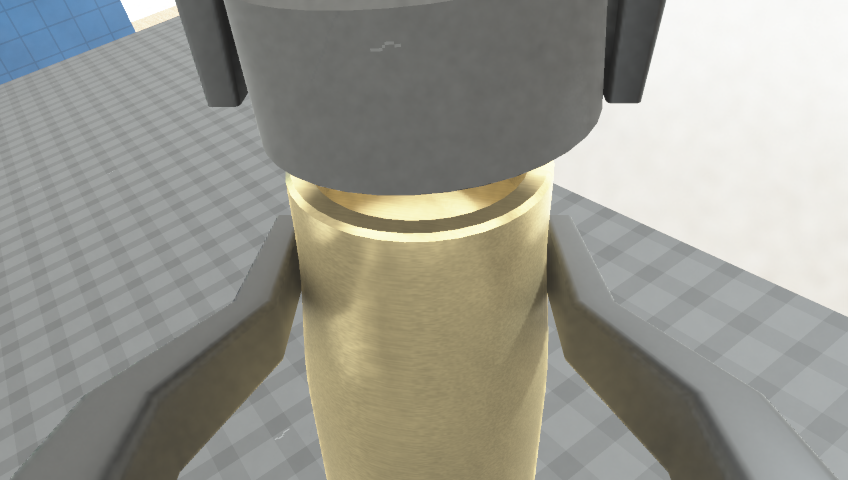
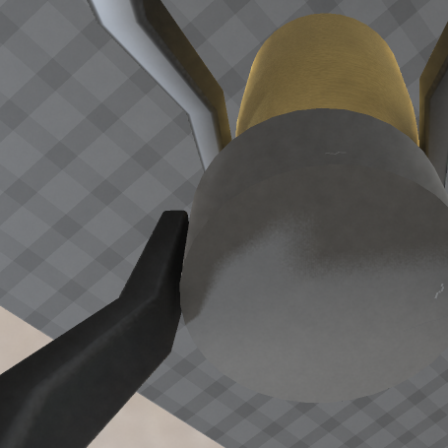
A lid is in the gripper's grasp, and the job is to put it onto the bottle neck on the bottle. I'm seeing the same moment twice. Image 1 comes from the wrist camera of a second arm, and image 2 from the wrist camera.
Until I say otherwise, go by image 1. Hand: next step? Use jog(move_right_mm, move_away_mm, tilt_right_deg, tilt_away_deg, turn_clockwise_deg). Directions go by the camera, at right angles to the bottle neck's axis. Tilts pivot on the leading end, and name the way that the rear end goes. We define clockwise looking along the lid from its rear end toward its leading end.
jog(-1.7, 3.9, 4, -3, 0)
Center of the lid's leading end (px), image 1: (429, 108)
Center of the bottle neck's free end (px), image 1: (419, 155)
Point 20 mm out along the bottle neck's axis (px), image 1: (414, 27)
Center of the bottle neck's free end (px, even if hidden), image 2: (329, 219)
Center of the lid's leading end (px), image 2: (319, 227)
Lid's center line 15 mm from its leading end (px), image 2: (327, 275)
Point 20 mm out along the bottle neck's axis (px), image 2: (331, 275)
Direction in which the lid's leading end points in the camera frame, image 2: [-0.09, -0.54, 0.84]
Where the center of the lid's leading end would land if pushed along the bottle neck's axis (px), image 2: (319, 202)
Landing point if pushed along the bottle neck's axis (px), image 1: (430, 169)
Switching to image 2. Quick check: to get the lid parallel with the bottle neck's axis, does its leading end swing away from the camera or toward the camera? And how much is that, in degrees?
2 deg away
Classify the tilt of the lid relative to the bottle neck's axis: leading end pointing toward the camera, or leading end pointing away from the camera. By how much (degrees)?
2 deg toward
